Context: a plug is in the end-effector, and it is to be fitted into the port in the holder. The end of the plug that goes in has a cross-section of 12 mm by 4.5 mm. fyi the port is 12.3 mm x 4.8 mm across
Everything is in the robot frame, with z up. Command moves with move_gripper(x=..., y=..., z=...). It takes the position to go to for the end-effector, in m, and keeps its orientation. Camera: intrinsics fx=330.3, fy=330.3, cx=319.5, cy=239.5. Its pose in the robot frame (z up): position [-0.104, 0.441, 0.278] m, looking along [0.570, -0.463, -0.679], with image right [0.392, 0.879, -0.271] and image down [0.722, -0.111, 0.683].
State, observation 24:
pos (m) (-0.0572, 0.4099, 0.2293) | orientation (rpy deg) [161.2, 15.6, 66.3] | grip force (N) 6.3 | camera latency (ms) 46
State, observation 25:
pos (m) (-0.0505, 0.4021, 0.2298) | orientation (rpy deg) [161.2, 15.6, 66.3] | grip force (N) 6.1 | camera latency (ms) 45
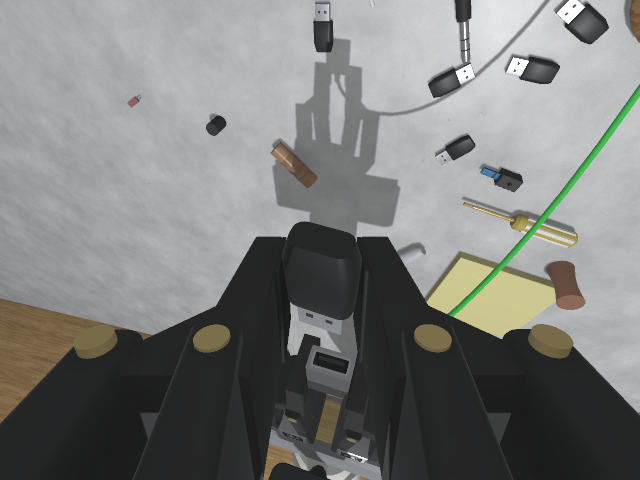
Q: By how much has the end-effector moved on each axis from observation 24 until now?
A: (0.0067, -0.0078, 0.0005)
